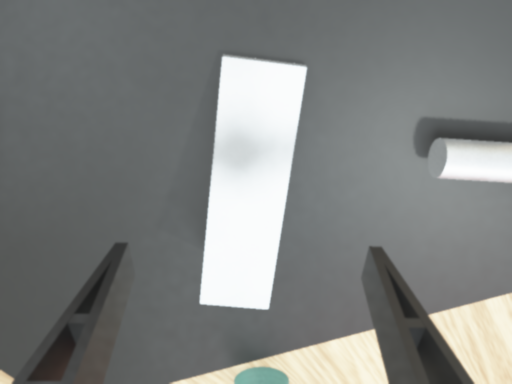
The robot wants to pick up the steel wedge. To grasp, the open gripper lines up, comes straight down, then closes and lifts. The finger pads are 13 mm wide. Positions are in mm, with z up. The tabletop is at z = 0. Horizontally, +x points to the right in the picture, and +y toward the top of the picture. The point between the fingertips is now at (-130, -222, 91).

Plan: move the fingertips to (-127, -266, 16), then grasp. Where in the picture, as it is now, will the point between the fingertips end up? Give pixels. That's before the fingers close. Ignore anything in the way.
(257, 213)

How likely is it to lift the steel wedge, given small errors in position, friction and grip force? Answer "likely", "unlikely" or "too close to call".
likely

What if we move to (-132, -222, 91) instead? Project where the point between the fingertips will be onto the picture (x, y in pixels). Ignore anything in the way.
(242, 260)

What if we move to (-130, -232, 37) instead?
(250, 182)

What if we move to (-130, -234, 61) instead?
(250, 224)

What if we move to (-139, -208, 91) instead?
(216, 225)
